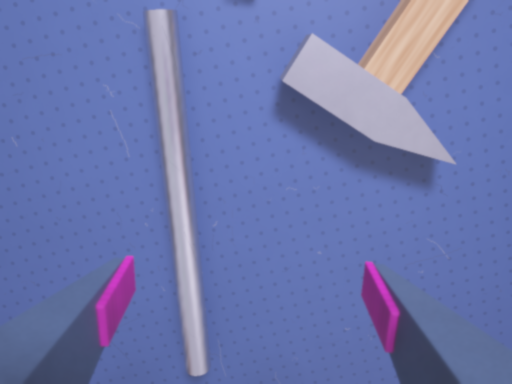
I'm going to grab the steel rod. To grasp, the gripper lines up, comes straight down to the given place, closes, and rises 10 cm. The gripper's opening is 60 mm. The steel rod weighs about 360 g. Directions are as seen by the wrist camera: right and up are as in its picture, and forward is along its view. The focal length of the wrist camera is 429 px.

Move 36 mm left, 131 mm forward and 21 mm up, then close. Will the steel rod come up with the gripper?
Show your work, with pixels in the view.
Open fingertips: [137, 191] and [242, 194]
Their height above the table: 4 mm
Way in: clear.
The fingers overlap it by 12 mm from their tips.
Width at the pads: 16 mm
Once gripped, the pads press on it head-on.
Weight: about 360 g
Center of mass: [181, 213], 11 mm horizontally from the middle of where it's gripped
The pads can hold that.
Answer: Yes

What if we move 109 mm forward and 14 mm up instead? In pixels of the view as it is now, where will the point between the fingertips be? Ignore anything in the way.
[252, 207]

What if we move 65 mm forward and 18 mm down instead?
[251, 288]
